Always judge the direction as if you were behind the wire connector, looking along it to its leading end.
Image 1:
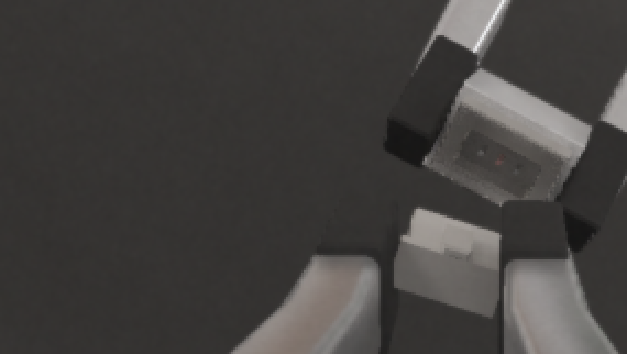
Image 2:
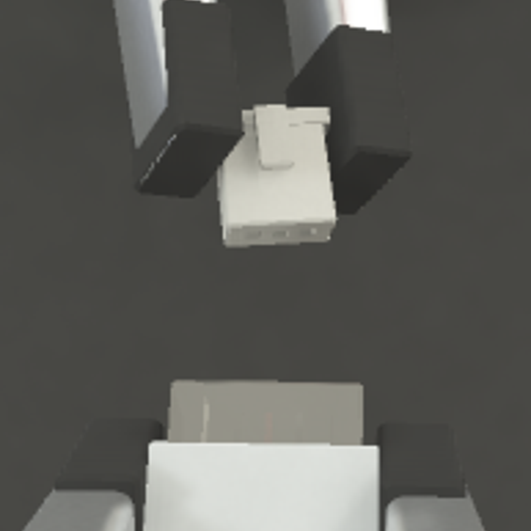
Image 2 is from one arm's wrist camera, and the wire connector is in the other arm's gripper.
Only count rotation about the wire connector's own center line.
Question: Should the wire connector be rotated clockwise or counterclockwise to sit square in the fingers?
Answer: counterclockwise
